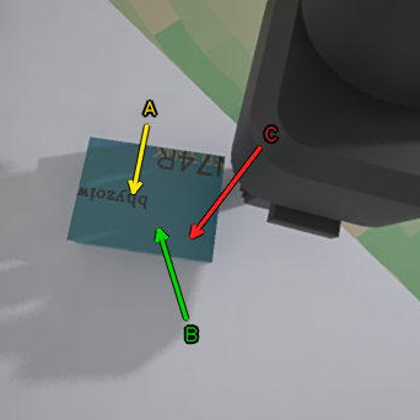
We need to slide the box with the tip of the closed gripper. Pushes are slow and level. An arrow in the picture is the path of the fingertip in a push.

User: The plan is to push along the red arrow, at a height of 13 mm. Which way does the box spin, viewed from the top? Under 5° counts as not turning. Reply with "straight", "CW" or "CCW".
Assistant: CW
